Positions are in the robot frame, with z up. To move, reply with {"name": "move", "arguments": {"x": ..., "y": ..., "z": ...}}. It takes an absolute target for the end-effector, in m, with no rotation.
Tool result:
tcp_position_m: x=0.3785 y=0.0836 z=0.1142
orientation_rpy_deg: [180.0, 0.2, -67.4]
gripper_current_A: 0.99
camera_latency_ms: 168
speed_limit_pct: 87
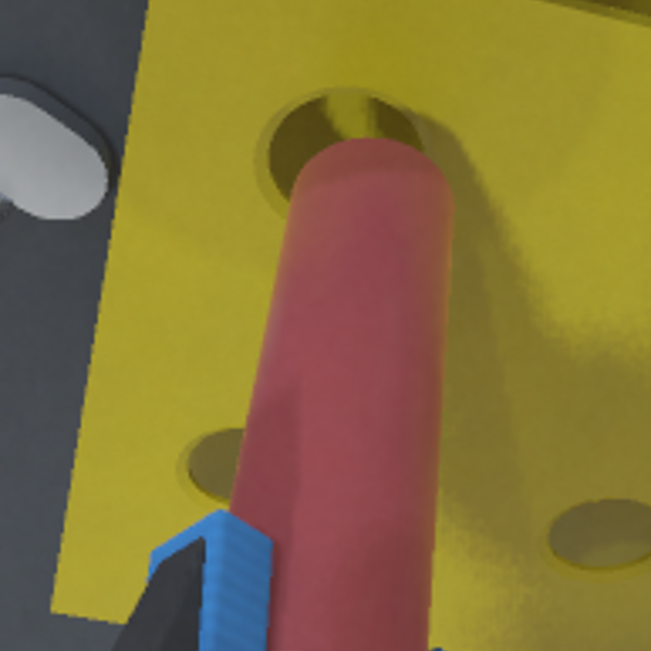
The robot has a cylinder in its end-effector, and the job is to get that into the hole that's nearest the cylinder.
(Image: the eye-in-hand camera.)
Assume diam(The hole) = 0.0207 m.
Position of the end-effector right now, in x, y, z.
x=0.3785 y=0.0836 z=0.1142
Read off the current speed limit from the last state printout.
87%
